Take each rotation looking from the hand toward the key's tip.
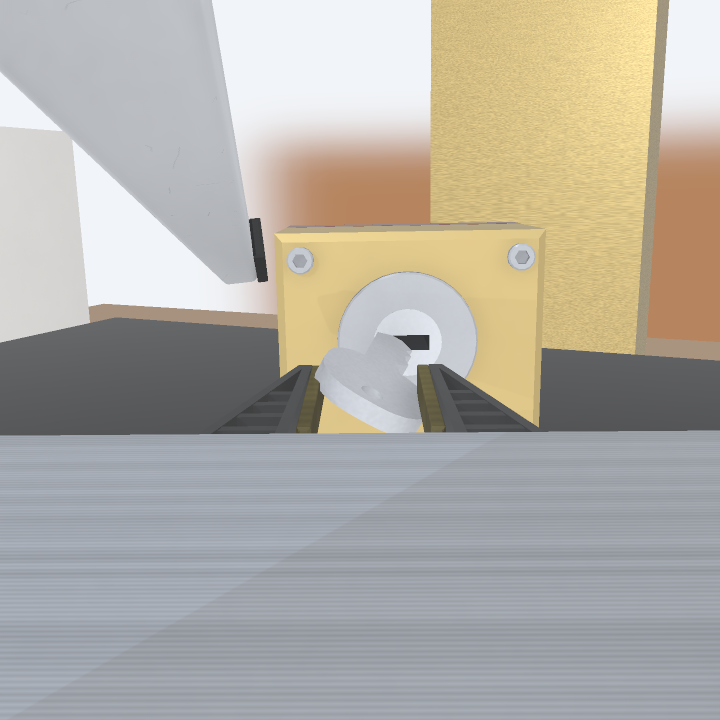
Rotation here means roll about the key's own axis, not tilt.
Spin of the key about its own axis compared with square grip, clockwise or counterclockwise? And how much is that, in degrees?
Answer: 28.5 degrees clockwise
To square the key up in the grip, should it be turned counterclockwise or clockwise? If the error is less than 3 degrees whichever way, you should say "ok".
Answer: Counterclockwise
